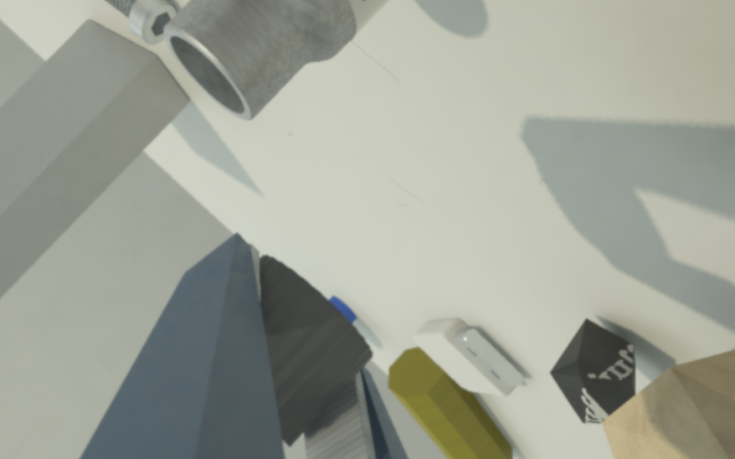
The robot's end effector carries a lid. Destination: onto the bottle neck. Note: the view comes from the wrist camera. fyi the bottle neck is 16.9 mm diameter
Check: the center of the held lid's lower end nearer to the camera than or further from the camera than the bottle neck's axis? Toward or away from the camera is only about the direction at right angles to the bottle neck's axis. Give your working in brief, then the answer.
Leading end at (317, 306), bottle neck at (207, 75)
Gap along the axis ≈ 11.2 mm
Pushed straight on, it lands at (368, 251)
Its miss has a component of 12.7 px further from the camera
Scale that way ≈ 1.64 px/mm
Offset = 12.7 / 1.64 = 7.7 mm
Answer: further
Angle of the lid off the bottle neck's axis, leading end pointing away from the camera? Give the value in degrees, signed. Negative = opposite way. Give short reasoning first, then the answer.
Leading end at (317, 306)
10 mm back along its center line: (271, 355)
If it were straight, that would be at (270, 355)
The difference has a component of 0.2 px nearer to the camera
At about 0.98 px/mm, that's 0.2 / 0.98 = 0.2 mm
Its back end leans asin(0.2 / 10) = 1° that way, so its leading end points further from the camera
Answer: 1
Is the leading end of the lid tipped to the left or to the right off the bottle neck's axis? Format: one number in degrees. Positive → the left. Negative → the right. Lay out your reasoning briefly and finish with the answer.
Leading end at (317, 306)
10 mm back along its center line: (271, 355)
If it were straight, that would be at (270, 355)
The difference has a component of 0.2 px to the right
At about 6.76 px/mm, that's 0.2 / 6.76 = 0.0 mm
Its back end leans asin(0.0 / 10) = 0° that way
Answer: 0
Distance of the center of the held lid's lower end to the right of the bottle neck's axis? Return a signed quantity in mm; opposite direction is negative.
33.6
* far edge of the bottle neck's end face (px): (203, 91)
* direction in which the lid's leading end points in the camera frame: [0.68, -0.73, 0.08]
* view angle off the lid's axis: 81°
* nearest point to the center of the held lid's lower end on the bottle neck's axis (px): (150, 134)
